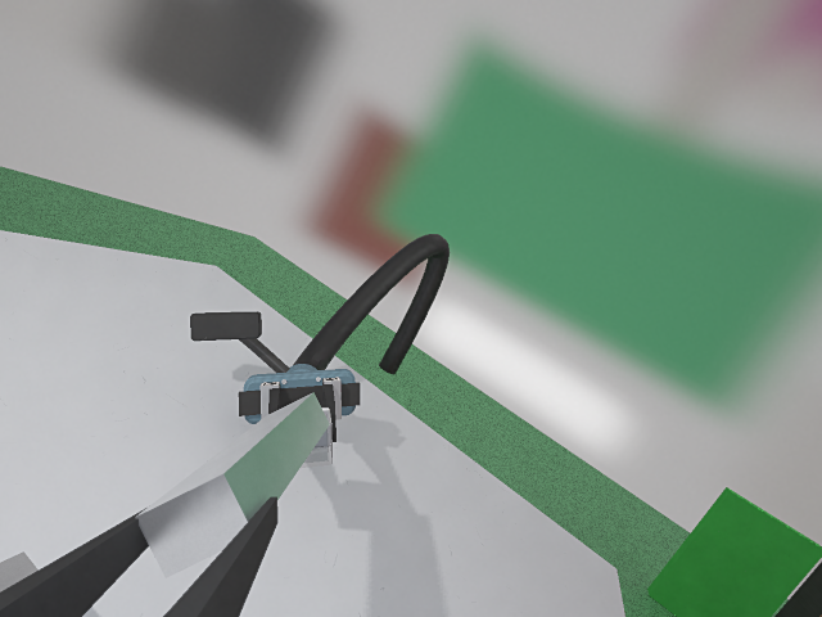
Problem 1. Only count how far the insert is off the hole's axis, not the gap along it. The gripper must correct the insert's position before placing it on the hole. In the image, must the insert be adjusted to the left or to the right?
To the right
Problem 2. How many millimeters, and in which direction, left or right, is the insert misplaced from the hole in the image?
4.6 mm, left
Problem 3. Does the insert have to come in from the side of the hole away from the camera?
No
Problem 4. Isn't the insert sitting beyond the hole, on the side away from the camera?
No
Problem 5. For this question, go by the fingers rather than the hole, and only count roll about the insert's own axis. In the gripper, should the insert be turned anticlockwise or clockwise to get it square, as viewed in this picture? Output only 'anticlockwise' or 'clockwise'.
clockwise
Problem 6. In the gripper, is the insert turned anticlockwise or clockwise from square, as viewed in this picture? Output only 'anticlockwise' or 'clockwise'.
anticlockwise
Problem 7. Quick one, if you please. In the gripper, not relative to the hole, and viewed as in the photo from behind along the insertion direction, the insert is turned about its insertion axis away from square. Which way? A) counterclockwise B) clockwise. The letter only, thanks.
A
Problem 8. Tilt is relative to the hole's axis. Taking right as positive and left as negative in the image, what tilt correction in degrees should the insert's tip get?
-13.8°
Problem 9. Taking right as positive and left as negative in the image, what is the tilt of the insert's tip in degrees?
13.8°
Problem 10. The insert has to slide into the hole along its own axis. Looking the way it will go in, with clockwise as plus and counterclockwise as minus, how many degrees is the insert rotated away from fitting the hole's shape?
-25.2°
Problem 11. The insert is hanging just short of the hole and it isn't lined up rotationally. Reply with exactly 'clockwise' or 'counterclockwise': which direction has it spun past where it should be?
counterclockwise
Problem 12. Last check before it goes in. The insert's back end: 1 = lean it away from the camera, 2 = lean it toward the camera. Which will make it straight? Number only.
2
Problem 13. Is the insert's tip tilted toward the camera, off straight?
Yes.
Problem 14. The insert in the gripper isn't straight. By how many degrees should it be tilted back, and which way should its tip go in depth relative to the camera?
1.7°, tip away from the camera
